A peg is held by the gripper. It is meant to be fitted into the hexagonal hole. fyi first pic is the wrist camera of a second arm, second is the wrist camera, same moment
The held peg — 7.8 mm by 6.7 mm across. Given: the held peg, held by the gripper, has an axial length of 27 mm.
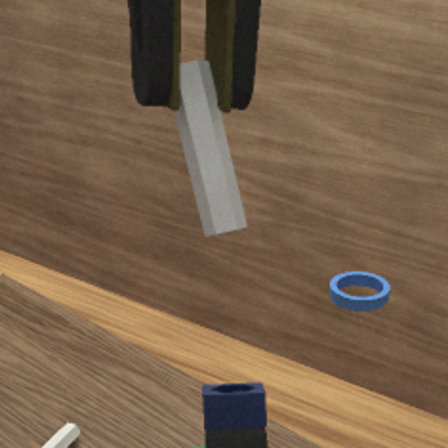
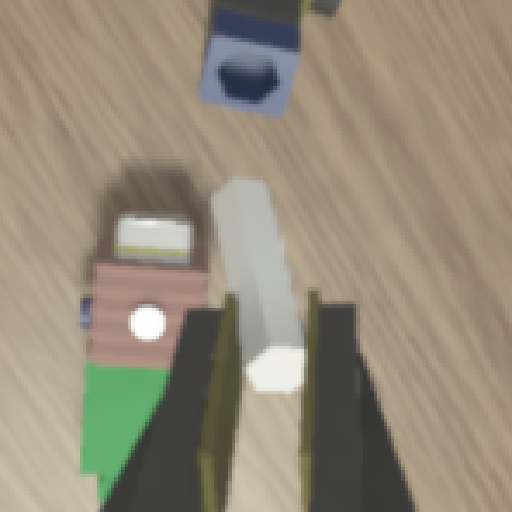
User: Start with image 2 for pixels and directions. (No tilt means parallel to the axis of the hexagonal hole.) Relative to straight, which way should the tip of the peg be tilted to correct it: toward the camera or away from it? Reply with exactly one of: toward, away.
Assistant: away
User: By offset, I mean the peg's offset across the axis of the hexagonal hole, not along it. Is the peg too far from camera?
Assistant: No
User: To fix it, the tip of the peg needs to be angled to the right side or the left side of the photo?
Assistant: It needs to be angled to the right side.
